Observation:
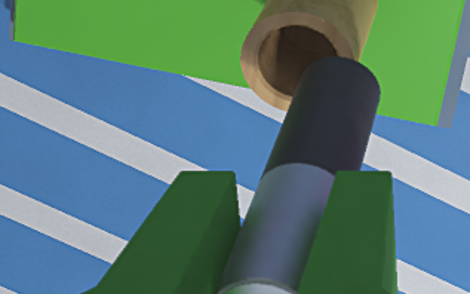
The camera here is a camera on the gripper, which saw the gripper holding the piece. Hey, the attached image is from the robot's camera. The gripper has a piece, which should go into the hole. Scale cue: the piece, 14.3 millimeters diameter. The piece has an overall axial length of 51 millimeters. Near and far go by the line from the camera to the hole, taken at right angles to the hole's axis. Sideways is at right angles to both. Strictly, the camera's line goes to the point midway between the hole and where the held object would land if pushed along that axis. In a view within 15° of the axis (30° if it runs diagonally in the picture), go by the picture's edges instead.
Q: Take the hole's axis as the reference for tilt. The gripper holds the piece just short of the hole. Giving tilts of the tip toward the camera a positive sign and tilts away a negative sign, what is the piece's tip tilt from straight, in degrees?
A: +8°
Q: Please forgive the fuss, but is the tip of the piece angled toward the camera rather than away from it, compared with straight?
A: Yes
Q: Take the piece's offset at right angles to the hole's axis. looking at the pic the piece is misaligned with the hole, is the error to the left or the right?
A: to the right
